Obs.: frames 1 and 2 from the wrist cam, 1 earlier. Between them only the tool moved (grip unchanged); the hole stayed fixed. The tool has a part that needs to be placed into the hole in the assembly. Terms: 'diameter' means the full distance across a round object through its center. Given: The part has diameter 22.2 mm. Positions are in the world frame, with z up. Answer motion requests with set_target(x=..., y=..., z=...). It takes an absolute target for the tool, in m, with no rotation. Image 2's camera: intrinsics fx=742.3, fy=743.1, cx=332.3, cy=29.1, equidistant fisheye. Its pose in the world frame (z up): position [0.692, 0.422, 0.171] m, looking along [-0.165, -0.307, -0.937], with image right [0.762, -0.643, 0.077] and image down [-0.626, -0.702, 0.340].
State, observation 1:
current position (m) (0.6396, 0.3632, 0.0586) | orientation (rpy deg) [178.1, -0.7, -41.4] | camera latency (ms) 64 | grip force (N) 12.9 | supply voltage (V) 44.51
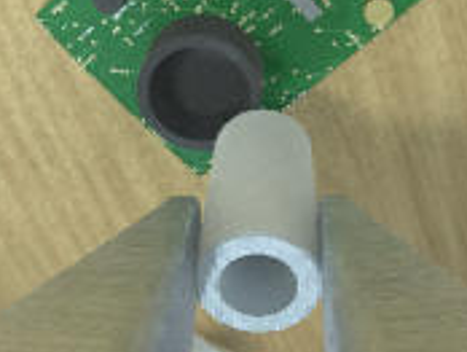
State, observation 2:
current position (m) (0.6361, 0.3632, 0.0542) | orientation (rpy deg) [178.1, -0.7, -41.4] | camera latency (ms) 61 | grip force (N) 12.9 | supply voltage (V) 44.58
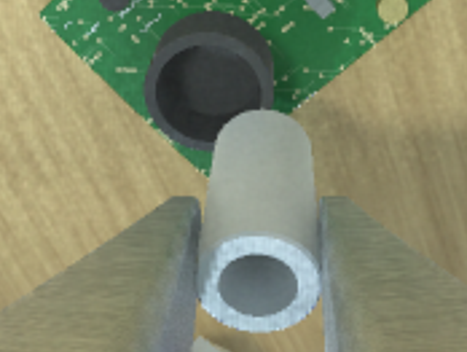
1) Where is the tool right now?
(0.6361, 0.3632, 0.0542)
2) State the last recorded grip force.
12.9 N
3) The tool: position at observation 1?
(0.6396, 0.3632, 0.0586)
